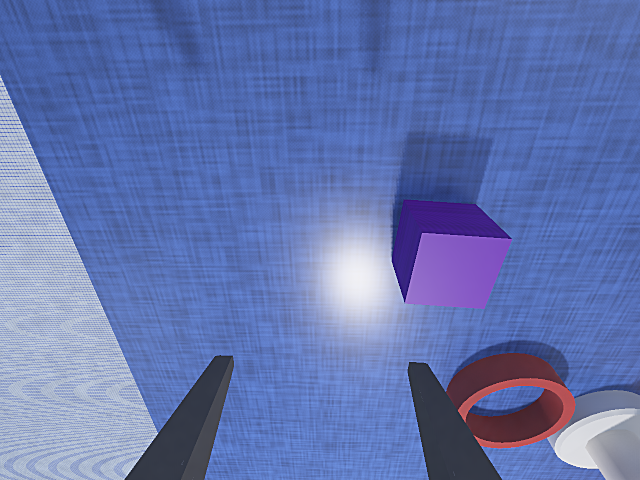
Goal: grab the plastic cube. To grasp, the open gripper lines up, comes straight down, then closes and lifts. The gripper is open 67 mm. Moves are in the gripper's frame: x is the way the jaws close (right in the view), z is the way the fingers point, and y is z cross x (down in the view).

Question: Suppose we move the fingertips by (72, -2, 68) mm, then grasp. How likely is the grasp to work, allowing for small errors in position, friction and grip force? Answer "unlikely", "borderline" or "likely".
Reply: likely
